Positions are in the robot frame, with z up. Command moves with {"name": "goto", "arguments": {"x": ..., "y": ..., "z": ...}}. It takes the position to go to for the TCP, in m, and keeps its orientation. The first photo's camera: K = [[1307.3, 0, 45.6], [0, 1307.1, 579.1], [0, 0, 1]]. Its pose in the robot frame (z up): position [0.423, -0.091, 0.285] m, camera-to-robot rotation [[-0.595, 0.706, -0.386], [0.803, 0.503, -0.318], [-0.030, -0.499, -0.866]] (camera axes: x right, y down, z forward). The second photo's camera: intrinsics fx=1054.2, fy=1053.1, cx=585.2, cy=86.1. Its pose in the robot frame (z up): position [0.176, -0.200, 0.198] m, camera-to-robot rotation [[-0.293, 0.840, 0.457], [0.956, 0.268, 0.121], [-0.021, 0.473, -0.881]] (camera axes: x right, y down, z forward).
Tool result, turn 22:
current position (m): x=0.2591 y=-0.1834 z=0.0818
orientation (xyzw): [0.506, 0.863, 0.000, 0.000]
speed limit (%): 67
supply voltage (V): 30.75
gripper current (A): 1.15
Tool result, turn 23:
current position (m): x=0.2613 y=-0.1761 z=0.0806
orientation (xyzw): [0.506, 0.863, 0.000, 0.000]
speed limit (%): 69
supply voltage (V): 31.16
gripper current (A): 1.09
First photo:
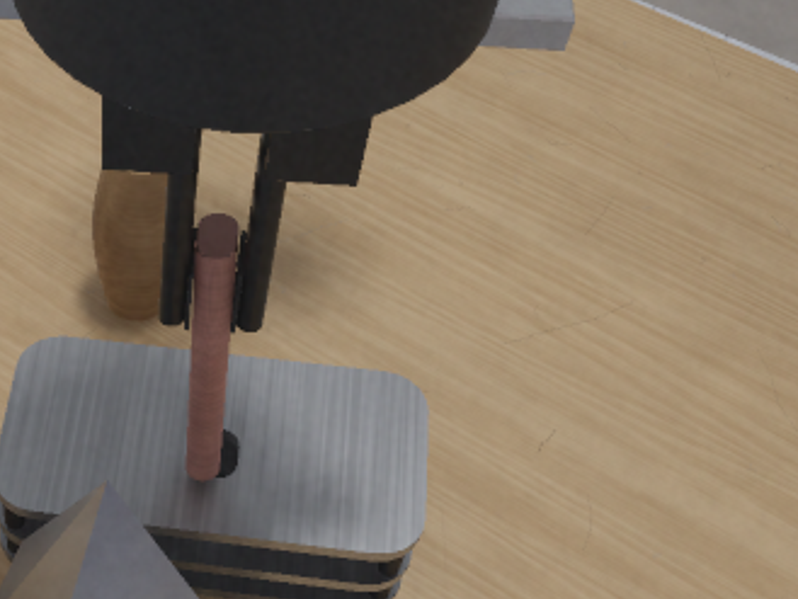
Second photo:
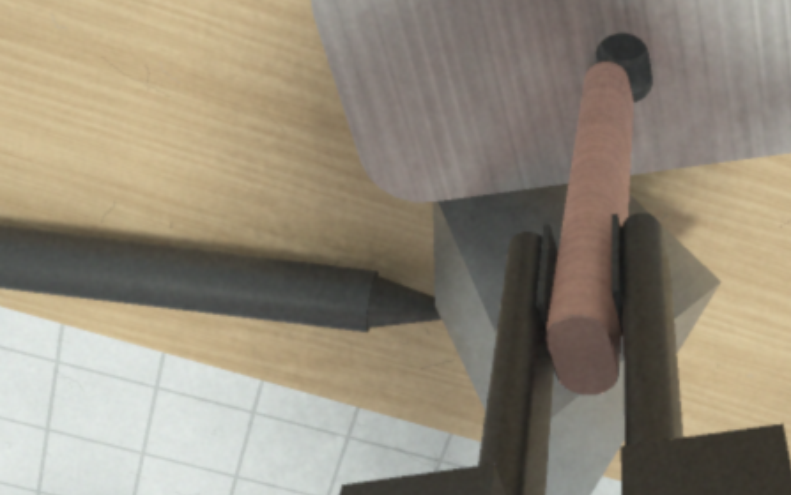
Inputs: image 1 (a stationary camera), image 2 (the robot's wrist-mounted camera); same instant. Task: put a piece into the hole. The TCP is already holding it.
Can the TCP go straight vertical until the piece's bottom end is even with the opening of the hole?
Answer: {"name": "goto", "arguments": {"x": 0.2613, "y": -0.1761, "z": 0.0791}}
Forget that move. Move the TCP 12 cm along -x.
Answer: {"name": "goto", "arguments": {"x": 0.1413, "y": -0.1761, "z": 0.0806}}
